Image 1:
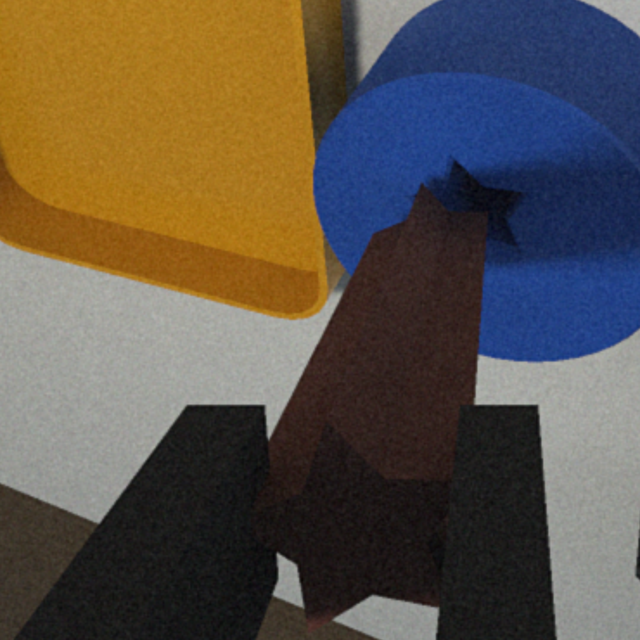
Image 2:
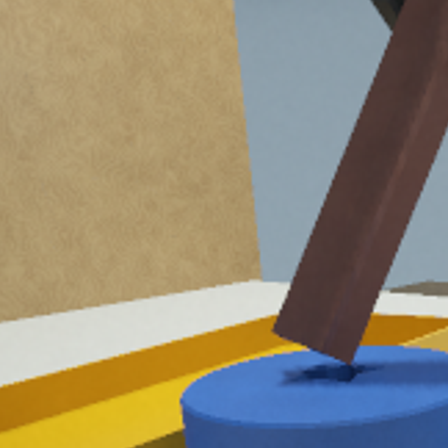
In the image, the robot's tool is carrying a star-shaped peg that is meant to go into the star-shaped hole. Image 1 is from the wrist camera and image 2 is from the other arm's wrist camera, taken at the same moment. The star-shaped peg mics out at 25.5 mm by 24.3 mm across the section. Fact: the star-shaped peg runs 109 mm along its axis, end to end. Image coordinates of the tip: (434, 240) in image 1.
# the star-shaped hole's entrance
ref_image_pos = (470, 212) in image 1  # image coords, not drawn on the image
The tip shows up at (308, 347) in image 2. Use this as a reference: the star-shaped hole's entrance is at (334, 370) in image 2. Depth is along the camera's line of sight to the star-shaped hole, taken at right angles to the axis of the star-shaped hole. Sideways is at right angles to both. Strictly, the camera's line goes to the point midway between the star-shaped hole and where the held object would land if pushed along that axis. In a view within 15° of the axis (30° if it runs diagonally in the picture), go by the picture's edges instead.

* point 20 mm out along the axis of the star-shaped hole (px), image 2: (328, 302)

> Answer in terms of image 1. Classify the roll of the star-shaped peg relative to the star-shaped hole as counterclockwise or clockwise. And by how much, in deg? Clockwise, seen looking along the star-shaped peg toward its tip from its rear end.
0°
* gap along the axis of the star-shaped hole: 7.4 mm
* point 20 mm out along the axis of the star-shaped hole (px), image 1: (441, 273)

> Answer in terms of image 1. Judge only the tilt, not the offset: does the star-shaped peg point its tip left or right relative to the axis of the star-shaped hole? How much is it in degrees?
left, 4°

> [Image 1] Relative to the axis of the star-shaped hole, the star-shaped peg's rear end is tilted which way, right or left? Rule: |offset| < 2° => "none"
right

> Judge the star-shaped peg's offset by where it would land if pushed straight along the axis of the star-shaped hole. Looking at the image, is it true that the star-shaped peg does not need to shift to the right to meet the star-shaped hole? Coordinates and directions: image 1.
No

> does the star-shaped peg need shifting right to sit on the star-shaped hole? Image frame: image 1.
yes
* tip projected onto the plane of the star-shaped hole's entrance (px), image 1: (445, 219)
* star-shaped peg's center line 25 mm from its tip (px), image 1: (424, 277)

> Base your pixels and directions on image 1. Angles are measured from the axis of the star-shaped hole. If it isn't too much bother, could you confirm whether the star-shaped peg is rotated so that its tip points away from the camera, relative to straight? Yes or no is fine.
Yes

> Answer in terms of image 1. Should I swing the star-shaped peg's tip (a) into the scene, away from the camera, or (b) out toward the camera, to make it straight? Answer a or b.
b
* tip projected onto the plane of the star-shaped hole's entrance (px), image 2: (310, 372)

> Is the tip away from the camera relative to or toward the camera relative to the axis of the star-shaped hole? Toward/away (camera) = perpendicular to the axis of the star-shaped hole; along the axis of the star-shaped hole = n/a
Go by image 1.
away

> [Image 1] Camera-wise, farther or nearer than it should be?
Farther
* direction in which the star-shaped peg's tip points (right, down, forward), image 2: [-0.38, 0.93, 0.03]
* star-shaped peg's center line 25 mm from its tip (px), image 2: (340, 267)
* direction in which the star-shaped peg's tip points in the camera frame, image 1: [0.00, -0.28, 0.96]

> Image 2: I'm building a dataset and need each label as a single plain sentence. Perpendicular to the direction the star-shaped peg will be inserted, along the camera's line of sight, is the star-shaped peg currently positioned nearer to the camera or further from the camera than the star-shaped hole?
It is positioned further from the camera.

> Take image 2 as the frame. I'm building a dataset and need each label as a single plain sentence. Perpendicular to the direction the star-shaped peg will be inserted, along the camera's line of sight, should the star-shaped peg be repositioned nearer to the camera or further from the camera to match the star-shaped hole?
It should be repositioned nearer to the camera.
